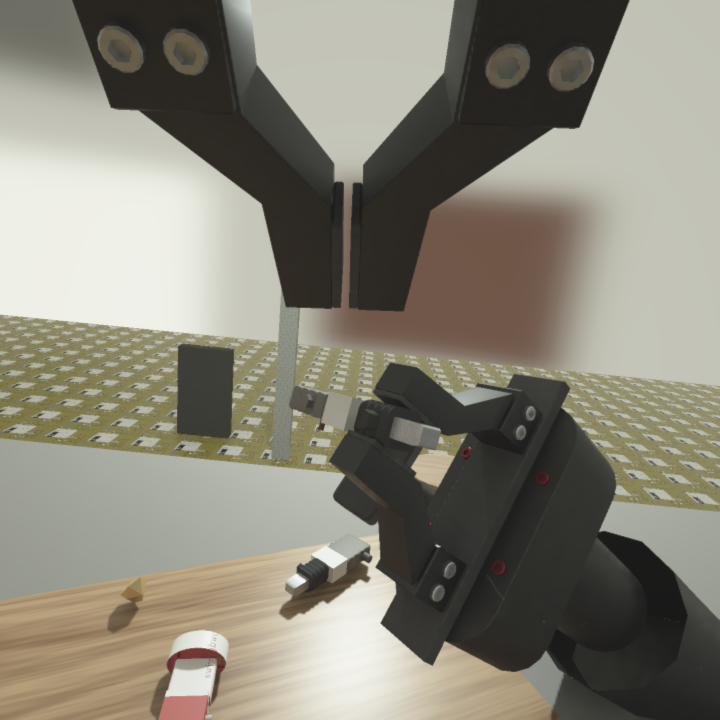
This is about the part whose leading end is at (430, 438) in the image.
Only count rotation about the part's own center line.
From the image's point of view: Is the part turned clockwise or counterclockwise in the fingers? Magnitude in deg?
20° counterclockwise
